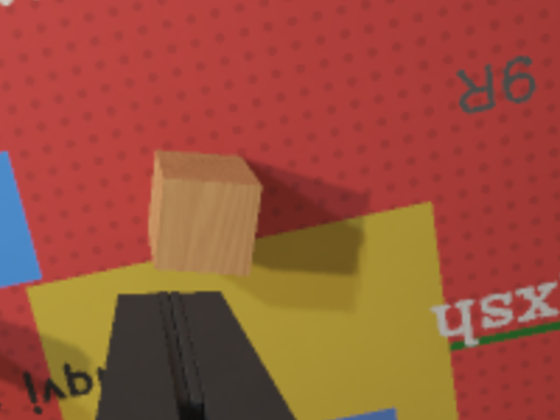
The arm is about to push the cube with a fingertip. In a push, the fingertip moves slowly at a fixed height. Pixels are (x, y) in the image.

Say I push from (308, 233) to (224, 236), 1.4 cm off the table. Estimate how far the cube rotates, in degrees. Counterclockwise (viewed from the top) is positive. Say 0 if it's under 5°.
-26
